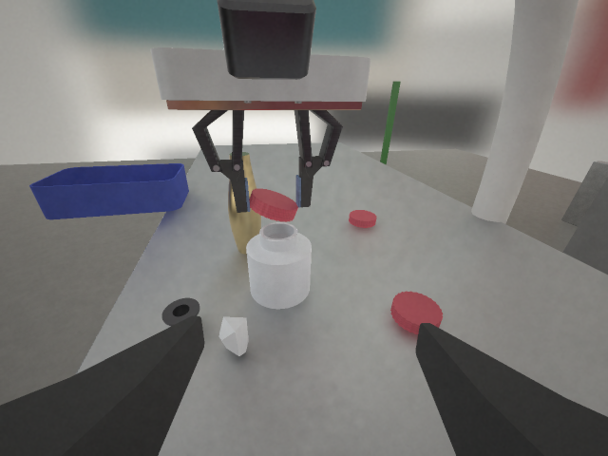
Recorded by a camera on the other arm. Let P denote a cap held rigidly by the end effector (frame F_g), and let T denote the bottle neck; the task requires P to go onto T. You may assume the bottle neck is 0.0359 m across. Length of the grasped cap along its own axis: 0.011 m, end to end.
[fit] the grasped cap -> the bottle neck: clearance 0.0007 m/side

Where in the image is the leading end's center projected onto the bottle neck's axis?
(278, 209)
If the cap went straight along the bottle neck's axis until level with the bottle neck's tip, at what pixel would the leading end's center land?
(272, 232)
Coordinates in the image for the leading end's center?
(271, 210)
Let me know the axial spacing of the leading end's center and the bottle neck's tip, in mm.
22.1 mm
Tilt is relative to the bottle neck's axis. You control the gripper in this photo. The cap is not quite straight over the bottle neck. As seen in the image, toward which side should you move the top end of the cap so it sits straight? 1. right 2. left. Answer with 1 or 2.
2
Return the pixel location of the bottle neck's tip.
(278, 230)
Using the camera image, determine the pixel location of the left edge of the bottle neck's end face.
(260, 231)
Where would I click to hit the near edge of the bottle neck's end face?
(279, 240)
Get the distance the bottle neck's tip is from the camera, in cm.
23.8 cm
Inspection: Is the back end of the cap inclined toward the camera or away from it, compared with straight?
The back end is inclined 3° away from the camera.
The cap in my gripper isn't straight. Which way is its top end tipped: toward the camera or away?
Away from the camera.
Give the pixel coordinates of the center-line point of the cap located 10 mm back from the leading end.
(275, 200)
